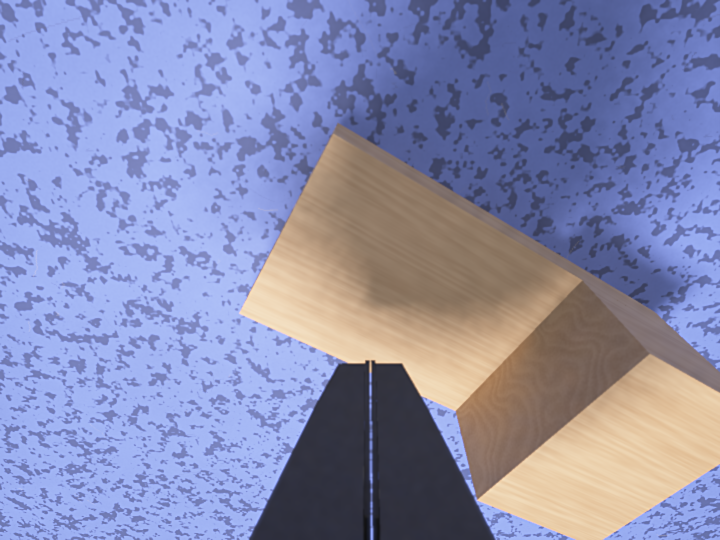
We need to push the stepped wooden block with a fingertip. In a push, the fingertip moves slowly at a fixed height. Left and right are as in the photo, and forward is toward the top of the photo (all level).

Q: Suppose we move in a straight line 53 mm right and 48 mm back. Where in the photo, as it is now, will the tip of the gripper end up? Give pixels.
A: (559, 512)

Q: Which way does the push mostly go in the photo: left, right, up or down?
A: right

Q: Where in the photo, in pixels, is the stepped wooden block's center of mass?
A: (508, 352)

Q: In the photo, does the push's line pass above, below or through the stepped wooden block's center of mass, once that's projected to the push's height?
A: Below it

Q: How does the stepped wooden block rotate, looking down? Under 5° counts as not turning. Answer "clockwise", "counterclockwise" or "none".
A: counterclockwise

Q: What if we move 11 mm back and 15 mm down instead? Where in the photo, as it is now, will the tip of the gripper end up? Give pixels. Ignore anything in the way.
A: (369, 371)

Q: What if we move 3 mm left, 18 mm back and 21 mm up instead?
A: (353, 520)

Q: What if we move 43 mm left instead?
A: (179, 378)

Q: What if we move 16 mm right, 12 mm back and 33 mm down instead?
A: (420, 334)

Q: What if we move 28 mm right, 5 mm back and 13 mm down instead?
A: (477, 360)
